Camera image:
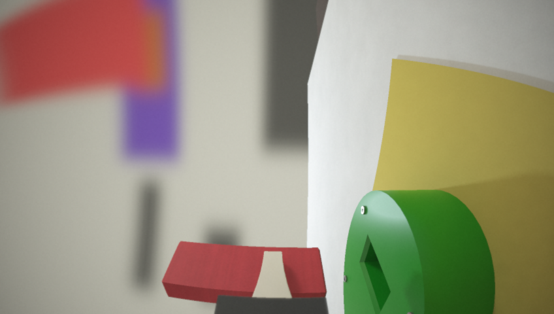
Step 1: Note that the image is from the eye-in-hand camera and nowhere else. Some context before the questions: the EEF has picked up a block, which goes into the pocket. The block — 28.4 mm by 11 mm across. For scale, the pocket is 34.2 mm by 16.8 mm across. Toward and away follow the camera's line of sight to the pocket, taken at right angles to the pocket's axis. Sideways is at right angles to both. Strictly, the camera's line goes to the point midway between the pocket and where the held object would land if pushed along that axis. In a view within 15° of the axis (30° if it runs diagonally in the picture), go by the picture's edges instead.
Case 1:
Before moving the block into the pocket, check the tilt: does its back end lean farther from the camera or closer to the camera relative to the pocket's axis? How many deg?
farther, 0.1°
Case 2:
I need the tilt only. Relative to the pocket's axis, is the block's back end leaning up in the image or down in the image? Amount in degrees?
0.0°
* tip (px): (321, 275)
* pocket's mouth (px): (372, 274)
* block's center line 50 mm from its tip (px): (215, 272)
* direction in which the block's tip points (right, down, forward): [1.00, 0.02, 0.00]
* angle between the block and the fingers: 90.5°
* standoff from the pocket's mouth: 25 mm
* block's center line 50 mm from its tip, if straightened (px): (215, 272)
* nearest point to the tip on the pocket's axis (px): (322, 277)
